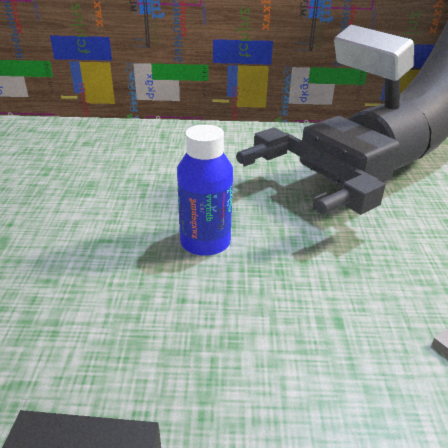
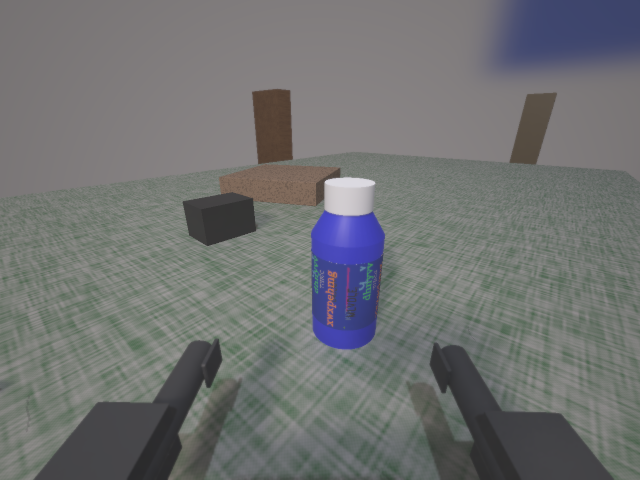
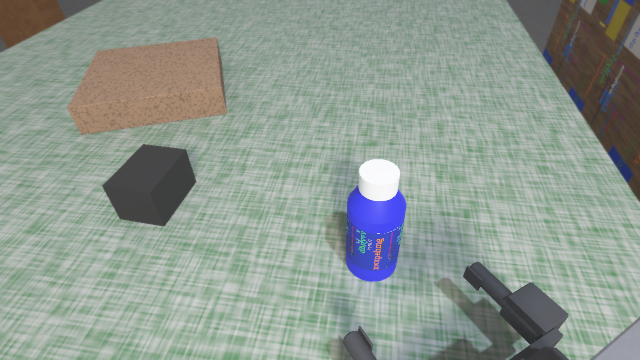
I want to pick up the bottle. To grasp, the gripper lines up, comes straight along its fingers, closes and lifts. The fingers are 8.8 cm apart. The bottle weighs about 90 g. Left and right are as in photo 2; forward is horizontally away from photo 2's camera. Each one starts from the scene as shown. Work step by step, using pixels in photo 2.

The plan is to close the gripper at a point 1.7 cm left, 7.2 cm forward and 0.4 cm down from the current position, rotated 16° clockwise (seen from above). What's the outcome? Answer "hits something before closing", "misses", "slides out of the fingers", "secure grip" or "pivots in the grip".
Open fingertips: (239, 264) and (363, 283)
Their height above the table: 3.9 cm
Way in: a finger hits the bottle at (360, 304).
Answer: hits something before closing

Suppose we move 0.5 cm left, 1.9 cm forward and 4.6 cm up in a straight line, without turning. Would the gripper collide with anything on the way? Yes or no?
Path of the gripper's tip: (325, 351) to (312, 231)
Height above the table: 4.2 cm to 8.8 cm
Nothing is in the way.
Answer: No

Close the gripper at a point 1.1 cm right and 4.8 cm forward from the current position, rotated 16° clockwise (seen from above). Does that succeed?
Open fingertips: (274, 277) and (423, 301)
Their height above the table: 4.2 cm
Way in: clear.
The fingers overlap it by 0.4 cm from their tips.
They only catch its edge, so the first finger pushes it aside.
Answer: No.

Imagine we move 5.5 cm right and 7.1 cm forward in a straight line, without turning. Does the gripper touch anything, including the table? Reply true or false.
Path of the gripper's tip: (325, 351) to (406, 268)
Height above the table: 4.2 cm to 4.2 cm
After 6.7 cm, a finger hits the bottle at (318, 291).
Answer: true
